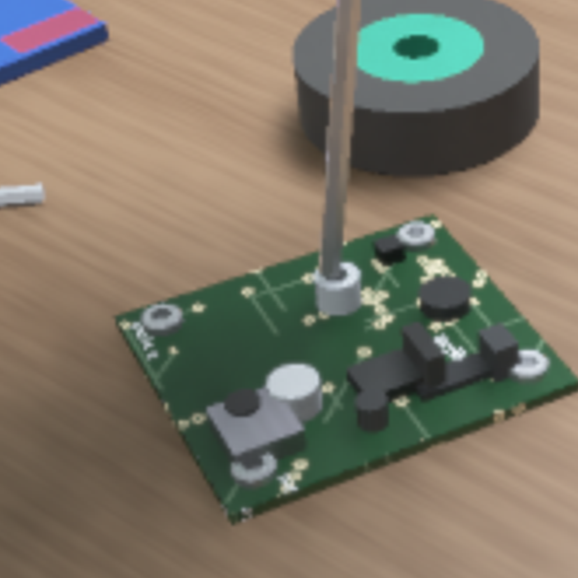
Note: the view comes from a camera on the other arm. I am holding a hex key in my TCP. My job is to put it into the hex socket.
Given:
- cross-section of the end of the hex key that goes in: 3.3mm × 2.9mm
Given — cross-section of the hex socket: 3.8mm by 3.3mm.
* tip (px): (329, 274)
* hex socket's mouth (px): (336, 275)
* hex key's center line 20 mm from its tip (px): (338, 154)
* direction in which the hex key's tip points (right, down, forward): [-0.16, 0.80, 0.57]

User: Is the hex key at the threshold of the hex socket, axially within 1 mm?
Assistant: yes
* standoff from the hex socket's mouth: 0.4 mm
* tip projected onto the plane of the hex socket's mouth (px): (329, 276)
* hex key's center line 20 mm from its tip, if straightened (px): (315, 158)

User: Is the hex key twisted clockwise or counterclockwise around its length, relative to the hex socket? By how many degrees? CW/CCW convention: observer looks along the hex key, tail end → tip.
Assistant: Can't tell exactly from this view: somewhere between 41° clockwise and 19° counterclockwise. I'd look again from closer, or from another side.

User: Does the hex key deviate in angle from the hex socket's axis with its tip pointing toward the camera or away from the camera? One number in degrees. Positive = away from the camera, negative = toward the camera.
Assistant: -3

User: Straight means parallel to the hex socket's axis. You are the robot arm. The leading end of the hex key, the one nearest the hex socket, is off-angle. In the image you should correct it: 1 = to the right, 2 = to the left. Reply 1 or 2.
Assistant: 1

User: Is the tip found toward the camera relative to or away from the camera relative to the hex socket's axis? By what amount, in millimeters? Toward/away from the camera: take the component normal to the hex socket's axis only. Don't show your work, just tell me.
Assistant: 0.0 mm
